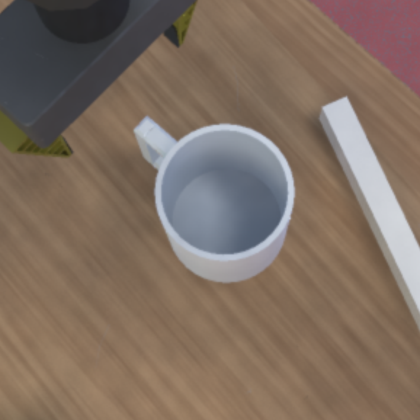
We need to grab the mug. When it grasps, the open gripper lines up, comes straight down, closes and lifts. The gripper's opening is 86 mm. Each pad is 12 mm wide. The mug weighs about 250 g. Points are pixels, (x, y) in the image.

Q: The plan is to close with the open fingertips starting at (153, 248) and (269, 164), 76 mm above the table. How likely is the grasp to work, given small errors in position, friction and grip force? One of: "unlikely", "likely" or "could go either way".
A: unlikely
